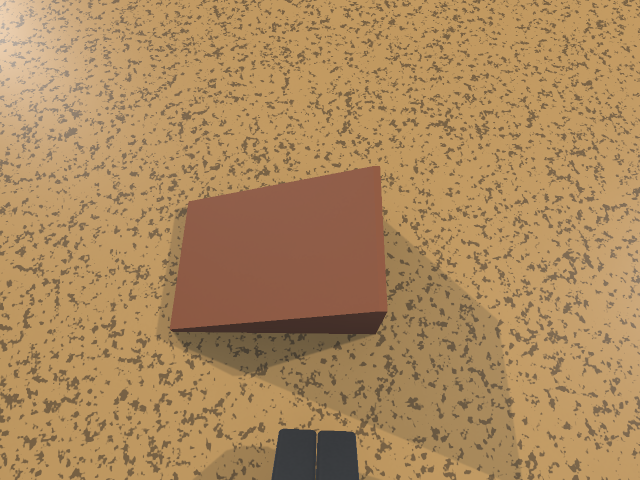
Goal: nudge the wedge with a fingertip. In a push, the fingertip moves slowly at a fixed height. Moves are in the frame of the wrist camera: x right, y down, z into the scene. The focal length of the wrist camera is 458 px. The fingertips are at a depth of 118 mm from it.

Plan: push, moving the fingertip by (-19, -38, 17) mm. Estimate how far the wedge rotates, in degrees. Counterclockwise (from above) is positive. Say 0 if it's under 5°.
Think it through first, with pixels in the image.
The push goes from (316, 446) to (251, 291).
In the image, it goes mostly up.
The center of mass is at (301, 256). Projected to the push's height, it's at (302, 261).
The push's line passes left of the center of mass.
Pushing up, left of the center of mass, turns it clockwise.
Answer: -18
